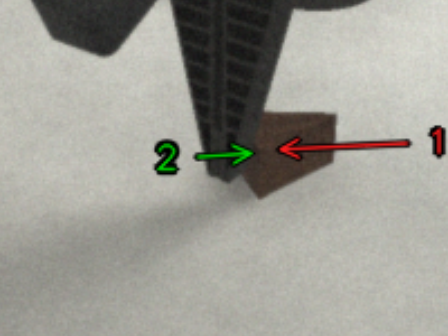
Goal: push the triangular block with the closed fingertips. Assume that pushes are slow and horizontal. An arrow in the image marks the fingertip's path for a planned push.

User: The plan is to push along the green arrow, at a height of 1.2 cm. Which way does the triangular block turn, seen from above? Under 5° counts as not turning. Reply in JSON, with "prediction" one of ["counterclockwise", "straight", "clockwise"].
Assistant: {"prediction": "straight"}
